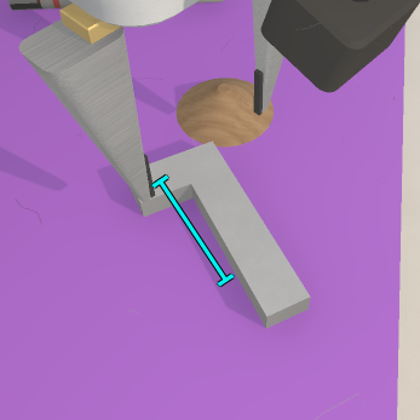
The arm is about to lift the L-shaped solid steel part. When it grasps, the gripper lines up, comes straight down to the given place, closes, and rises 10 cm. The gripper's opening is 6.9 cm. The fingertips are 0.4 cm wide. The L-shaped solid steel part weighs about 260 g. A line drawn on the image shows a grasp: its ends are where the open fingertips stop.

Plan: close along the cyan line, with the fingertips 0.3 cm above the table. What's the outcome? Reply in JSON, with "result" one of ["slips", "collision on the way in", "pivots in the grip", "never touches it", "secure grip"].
{"result": "collision on the way in"}
